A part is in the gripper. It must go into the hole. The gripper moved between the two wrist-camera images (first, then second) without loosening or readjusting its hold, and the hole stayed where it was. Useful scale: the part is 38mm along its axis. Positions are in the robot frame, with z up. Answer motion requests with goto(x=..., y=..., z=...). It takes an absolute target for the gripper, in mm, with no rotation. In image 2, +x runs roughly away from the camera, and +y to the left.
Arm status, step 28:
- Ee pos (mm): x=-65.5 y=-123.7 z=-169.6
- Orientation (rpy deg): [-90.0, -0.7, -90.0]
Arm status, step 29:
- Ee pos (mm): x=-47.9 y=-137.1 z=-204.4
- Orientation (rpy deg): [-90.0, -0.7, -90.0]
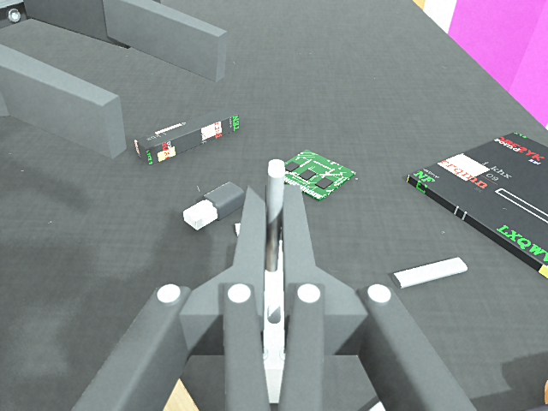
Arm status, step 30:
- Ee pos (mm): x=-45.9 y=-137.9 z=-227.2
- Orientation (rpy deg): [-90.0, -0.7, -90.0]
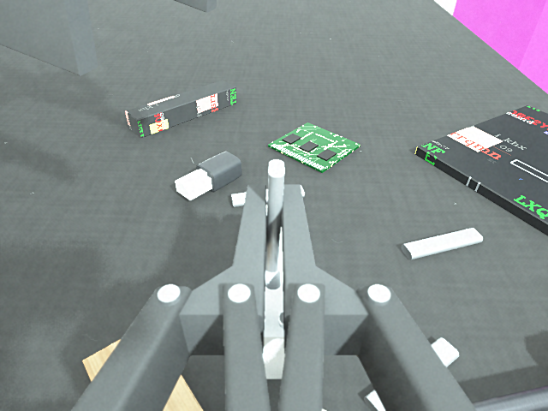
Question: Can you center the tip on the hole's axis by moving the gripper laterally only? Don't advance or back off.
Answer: goto(x=-46.2, y=-138.4, z=-227.2)

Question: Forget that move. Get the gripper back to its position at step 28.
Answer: goto(x=-65.5, y=-123.7, z=-169.6)
